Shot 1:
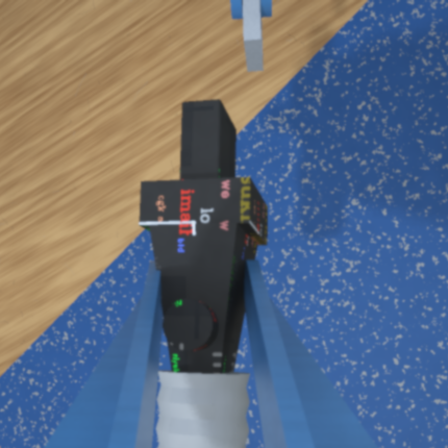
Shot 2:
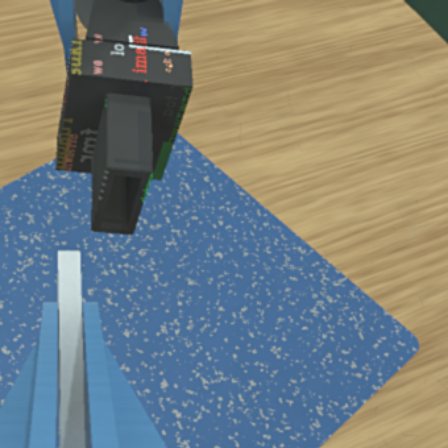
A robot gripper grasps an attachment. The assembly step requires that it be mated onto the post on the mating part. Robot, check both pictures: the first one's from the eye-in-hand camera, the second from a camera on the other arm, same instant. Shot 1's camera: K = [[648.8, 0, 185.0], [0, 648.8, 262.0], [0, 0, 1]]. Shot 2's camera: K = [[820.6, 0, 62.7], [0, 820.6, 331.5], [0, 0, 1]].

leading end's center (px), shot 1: [210, 116]
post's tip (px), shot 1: [253, 56]
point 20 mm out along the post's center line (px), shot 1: [256, 127]
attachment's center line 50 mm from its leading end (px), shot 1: [205, 309]
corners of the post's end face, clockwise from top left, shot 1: [243, 40], [261, 39], [263, 70], [247, 71]
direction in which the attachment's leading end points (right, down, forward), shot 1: [0.03, -0.99, 0.14]
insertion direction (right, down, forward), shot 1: [-0.01, -0.98, 0.19]
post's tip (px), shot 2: [68, 272]
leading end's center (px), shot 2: [120, 203]
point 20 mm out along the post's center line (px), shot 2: [66, 193]
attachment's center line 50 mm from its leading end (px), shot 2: [119, 42]
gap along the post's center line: 16.4 mm
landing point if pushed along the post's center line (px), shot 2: [124, 269]
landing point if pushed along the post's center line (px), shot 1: [209, 57]
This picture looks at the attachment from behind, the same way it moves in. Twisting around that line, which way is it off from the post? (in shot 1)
Counterclockwise.
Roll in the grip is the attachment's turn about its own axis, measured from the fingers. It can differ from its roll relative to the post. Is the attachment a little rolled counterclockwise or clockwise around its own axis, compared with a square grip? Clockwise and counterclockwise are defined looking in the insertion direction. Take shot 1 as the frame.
counterclockwise
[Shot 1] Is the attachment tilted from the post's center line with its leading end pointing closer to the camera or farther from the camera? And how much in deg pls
closer, 3°
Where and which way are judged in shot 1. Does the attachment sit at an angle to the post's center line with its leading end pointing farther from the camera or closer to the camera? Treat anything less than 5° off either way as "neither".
neither
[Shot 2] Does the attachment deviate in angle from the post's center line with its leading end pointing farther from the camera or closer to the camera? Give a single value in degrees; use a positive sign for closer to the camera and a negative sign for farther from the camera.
3
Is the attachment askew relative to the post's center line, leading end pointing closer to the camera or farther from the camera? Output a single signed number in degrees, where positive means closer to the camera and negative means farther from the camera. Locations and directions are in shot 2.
3
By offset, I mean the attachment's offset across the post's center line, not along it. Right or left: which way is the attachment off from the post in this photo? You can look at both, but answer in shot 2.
It's off to the right.
